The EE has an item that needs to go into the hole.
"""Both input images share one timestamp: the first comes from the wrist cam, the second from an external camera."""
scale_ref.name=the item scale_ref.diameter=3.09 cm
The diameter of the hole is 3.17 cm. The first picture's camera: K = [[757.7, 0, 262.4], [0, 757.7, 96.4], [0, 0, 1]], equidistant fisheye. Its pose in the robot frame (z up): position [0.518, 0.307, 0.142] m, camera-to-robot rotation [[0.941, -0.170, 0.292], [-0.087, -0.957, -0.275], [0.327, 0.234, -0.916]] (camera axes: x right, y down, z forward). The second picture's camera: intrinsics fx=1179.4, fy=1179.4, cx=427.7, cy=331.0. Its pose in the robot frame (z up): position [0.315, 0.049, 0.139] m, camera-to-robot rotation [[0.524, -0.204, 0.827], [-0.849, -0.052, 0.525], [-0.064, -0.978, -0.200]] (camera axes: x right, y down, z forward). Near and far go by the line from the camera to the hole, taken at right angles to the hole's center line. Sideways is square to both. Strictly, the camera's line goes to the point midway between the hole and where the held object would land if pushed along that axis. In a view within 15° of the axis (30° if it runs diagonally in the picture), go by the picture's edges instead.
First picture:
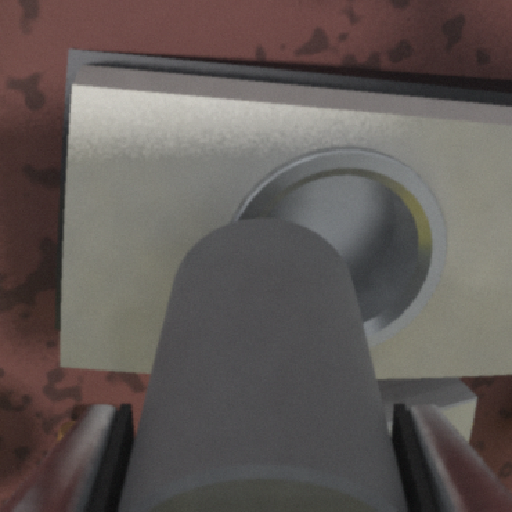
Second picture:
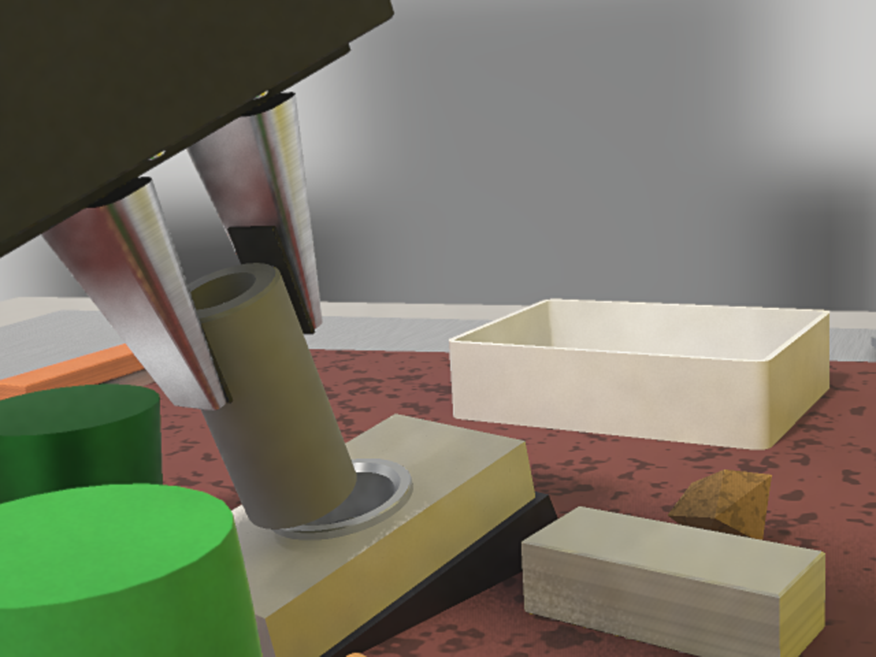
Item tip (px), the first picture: (262, 302)
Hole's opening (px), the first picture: (339, 261)
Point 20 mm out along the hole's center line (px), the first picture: (369, 314)
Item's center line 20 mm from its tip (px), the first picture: (262, 366)
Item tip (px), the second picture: (301, 492)
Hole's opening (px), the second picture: (337, 492)
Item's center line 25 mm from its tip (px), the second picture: (269, 414)
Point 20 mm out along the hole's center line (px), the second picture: (321, 428)
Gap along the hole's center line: 8.6 mm
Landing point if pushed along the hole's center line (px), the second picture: (308, 520)
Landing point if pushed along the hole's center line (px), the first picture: (255, 280)
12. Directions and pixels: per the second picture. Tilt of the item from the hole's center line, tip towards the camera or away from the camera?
Away
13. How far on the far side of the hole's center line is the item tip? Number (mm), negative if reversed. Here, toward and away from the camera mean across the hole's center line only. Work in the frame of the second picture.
-12.2
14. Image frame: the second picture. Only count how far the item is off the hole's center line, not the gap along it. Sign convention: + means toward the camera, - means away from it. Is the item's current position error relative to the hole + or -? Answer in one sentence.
The error is +.
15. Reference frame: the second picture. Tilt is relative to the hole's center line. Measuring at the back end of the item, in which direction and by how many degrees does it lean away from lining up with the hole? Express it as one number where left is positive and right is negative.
+6.5°
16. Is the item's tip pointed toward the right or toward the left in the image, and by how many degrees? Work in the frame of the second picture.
Toward the right, 6.5°
